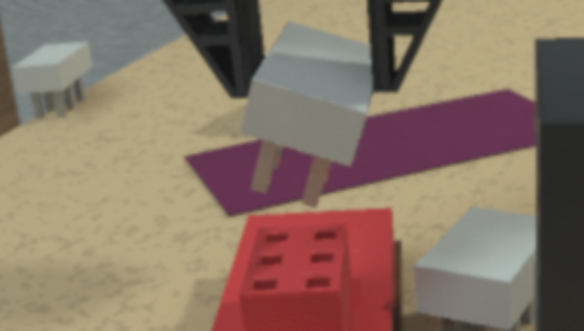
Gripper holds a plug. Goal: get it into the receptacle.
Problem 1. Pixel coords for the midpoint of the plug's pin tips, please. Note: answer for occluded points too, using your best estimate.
(295, 170)
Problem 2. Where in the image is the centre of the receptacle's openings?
(295, 257)
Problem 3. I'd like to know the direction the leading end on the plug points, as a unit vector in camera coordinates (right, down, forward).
[-0.27, 0.78, 0.57]
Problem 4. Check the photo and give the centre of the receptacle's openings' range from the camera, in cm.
23.7 cm
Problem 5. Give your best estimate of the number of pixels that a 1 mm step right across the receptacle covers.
4.3
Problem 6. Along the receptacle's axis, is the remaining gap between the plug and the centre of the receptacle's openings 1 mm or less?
No
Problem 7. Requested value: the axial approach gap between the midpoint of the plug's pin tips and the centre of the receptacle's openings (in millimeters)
16 mm
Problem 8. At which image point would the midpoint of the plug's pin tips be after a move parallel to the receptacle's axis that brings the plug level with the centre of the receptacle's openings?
(301, 231)
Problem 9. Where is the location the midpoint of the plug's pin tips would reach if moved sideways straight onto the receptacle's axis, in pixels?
(288, 193)
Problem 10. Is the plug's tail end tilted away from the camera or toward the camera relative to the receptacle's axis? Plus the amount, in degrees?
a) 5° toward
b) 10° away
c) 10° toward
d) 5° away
c
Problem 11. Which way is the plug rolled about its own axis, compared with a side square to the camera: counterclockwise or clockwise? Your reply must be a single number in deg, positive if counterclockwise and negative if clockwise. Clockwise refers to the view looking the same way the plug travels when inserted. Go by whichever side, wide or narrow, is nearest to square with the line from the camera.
-4
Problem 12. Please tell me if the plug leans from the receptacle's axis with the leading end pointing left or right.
Left
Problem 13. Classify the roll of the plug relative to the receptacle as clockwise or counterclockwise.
Clockwise
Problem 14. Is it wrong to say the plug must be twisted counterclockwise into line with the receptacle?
No
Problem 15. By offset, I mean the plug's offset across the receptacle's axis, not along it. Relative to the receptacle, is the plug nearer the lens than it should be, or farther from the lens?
Farther
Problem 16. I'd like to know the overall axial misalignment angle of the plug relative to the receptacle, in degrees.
21°
